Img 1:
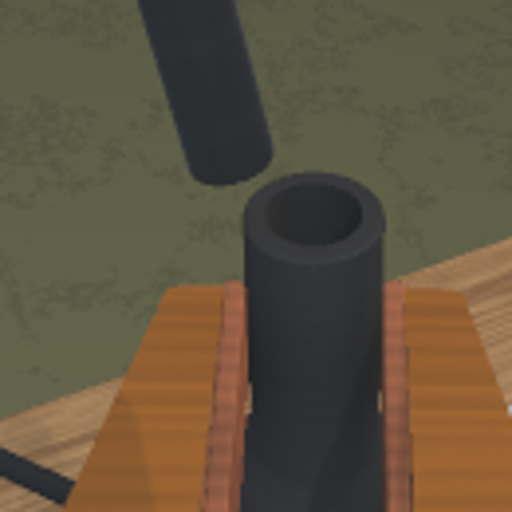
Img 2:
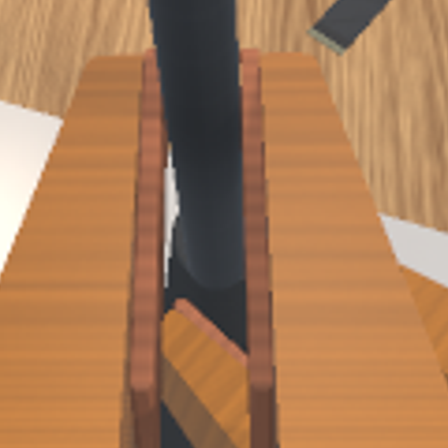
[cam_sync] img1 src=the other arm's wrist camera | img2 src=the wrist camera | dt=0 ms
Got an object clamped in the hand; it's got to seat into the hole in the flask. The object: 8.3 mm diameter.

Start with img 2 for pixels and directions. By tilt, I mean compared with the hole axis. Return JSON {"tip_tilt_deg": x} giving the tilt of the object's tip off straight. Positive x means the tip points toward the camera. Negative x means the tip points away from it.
{"tip_tilt_deg": -10}
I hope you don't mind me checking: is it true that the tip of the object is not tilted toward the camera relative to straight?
Yes
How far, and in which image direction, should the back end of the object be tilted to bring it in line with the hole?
5° to the right
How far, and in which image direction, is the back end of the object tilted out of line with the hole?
5° to the left
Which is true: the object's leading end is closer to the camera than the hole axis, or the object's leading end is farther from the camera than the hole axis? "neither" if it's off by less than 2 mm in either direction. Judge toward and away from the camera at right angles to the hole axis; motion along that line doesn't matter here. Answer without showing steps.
closer
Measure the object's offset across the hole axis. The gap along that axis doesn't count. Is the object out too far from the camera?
No
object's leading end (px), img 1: (231, 157)
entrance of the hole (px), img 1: (313, 213)
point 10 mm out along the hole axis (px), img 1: (313, 133)
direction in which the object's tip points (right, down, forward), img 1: [0.19, 0.83, 0.52]
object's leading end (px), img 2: (216, 259)
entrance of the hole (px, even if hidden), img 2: (220, 236)
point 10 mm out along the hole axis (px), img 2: (225, 203)
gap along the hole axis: 10.5 mm
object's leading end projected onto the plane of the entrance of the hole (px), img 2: (211, 292)
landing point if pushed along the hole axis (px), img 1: (234, 242)
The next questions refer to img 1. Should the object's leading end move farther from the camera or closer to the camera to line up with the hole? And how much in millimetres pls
4.1 mm farther
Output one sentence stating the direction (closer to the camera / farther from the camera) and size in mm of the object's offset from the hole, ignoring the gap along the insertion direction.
The object is 4.1 mm closer to the camera.
